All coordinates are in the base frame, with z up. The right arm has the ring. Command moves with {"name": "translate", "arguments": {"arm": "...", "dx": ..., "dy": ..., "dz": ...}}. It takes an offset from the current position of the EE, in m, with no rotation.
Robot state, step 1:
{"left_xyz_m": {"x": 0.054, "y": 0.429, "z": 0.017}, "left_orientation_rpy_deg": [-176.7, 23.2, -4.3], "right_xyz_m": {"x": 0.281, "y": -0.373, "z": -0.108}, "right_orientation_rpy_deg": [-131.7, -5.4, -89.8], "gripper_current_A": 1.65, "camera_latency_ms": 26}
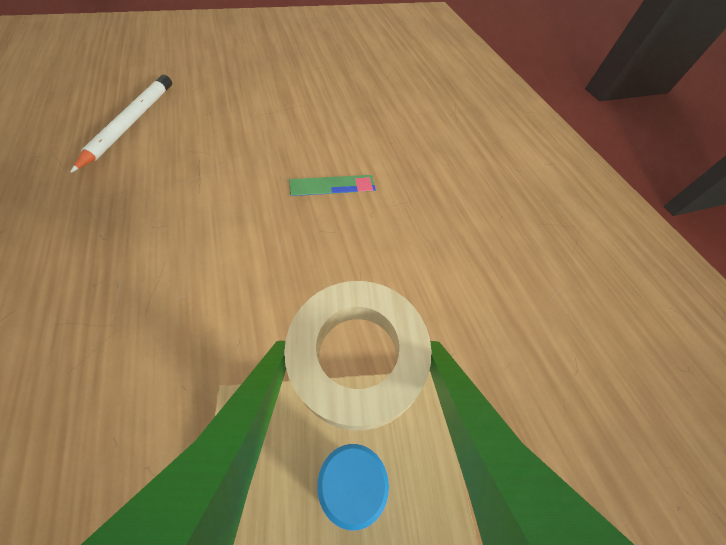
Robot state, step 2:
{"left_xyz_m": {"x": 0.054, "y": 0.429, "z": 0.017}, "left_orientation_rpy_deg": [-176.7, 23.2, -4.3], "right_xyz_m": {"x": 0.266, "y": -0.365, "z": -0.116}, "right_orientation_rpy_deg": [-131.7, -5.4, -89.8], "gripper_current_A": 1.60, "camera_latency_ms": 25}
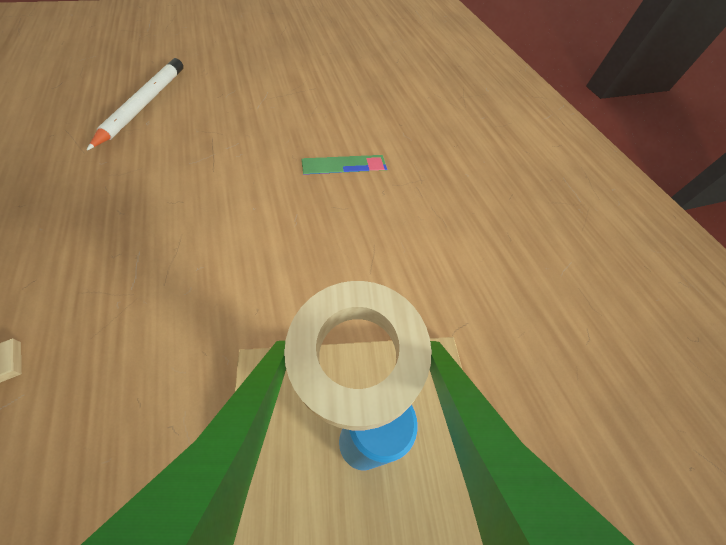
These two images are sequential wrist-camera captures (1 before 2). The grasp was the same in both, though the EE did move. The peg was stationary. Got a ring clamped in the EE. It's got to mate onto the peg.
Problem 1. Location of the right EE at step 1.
{"x": 0.281, "y": -0.373, "z": -0.108}
